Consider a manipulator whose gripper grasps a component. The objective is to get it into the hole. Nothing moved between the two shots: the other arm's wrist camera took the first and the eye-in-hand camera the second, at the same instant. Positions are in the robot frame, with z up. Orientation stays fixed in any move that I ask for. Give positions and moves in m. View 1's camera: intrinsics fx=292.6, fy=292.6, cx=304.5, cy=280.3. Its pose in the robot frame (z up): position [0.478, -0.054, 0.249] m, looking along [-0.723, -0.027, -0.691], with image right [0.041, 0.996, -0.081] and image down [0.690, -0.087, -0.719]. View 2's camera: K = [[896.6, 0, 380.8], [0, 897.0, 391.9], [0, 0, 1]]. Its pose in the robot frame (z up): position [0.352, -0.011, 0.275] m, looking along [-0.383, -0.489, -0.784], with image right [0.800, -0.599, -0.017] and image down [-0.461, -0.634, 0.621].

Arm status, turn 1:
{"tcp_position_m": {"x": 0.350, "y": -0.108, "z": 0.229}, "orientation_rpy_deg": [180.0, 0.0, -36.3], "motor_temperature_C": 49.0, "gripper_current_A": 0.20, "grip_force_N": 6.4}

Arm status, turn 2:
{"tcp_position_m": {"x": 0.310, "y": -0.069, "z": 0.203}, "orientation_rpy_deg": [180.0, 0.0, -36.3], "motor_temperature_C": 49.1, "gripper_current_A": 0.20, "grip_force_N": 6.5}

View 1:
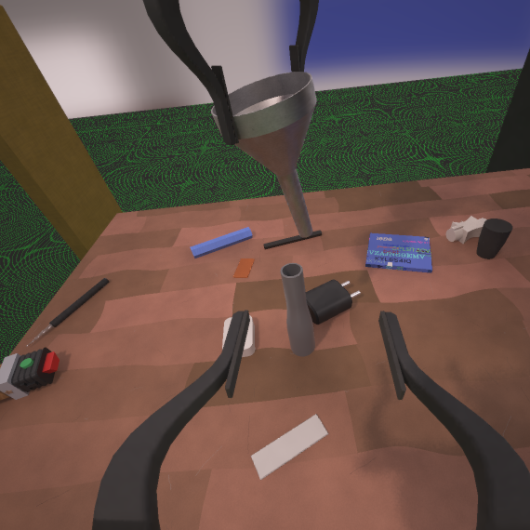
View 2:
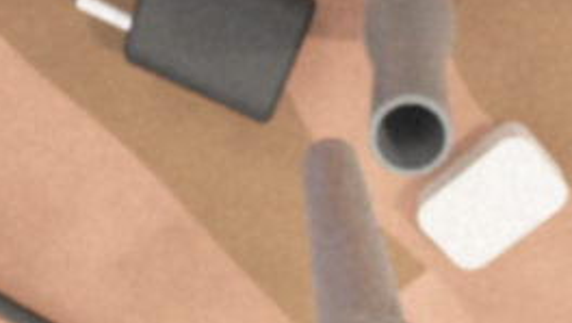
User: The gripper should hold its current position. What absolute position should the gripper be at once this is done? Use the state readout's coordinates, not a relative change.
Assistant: {"x": 0.310, "y": -0.069, "z": 0.203}
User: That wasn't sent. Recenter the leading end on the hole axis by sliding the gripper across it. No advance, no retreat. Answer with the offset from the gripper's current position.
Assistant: {"x": 0.008, "y": -0.014, "z": 0.000}
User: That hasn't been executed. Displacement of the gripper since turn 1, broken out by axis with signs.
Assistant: {"x": -0.040, "y": 0.039, "z": -0.026}
